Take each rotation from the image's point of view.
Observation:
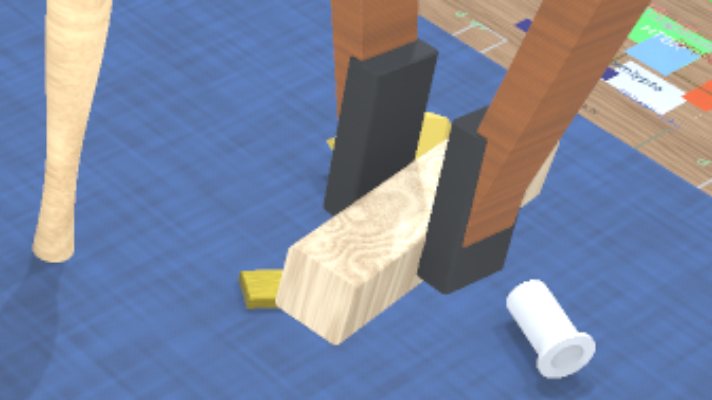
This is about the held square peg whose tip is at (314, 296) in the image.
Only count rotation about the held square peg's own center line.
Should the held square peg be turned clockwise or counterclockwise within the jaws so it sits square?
Counterclockwise
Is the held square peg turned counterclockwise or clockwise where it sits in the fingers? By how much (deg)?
Clockwise, 6°
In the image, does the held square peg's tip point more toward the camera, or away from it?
Toward
